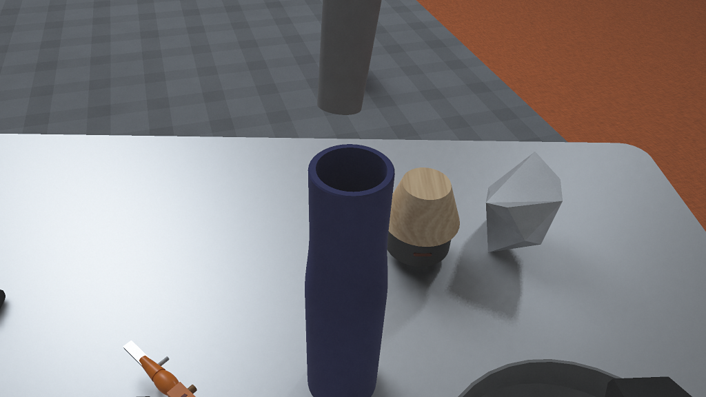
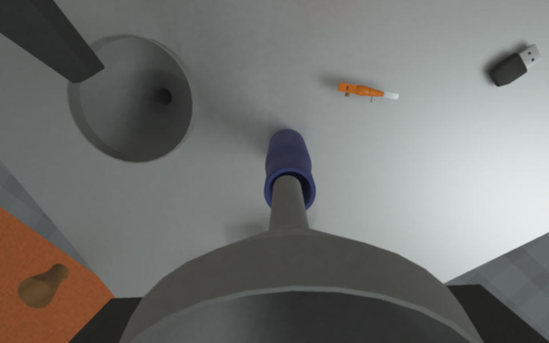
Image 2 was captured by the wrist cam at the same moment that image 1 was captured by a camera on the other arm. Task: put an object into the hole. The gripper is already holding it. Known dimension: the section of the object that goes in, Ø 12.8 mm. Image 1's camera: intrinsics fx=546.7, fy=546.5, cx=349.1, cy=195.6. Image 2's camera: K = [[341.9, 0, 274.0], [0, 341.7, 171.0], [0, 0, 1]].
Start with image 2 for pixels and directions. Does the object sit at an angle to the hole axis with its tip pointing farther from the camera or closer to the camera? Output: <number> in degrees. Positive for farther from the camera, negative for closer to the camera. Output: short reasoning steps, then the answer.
If it were straight, the object would be seen about 18° from end-on
It's seen about 30° from end-on
Its back end leans 30 - 18 = 12° farther from the camera, so its tip points closer to the camera
Answer: -12
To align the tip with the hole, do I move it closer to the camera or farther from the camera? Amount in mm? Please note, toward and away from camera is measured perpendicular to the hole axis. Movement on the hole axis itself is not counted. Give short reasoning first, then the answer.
Image 2: tip at [287, 187], hole at [289, 192]
Image 1: tip at [339, 106], hole at [351, 168]
Let g be the gap along the axis, d the offset away from image 2's camera, and s the offset to the right in image 2
s ≈ -1.1 mm
In image 2 it looks -1.7 mm out along the axis: 0.32 g + 0.95 d + 0.01 s = -1.7
In image 1 it looks 14.1 mm out along the axis: 0.79 g + 0.56 d + 0.26 s = 14.1
Solving: g = 25.6 mm, d = -10.4 mm
Answer: farther, 10.4 mm
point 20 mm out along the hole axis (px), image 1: [354, 105]
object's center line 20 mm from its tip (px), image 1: [350, 17]
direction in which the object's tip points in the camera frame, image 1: [-0.12, 0.86, 0.50]
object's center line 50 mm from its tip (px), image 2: [292, 288]
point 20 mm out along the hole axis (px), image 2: [290, 208]
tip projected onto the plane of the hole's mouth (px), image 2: [286, 170]
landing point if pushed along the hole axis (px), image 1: [337, 191]
